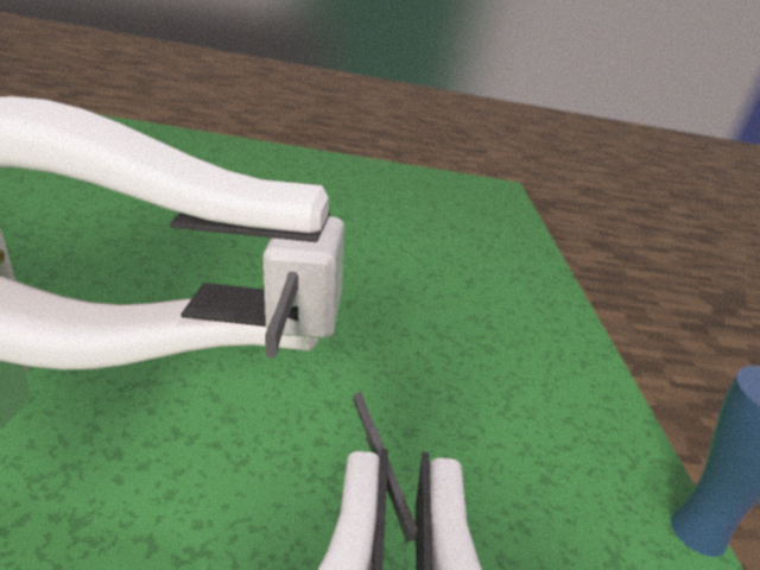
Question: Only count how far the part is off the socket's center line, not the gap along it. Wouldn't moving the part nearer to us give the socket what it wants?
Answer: Yes

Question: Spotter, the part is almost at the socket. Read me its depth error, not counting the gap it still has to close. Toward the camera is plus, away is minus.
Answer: -16.2 mm

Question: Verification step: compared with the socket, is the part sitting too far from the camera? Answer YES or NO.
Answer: YES

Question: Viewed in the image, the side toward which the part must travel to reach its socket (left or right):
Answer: Left

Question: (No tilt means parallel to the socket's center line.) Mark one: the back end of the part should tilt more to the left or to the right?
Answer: left

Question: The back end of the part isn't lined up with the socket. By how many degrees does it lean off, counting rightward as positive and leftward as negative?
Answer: +28°

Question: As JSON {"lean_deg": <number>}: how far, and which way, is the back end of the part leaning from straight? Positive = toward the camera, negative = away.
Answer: {"lean_deg": -17}

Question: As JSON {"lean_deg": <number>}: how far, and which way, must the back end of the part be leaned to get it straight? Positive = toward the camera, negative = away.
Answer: {"lean_deg": 17}
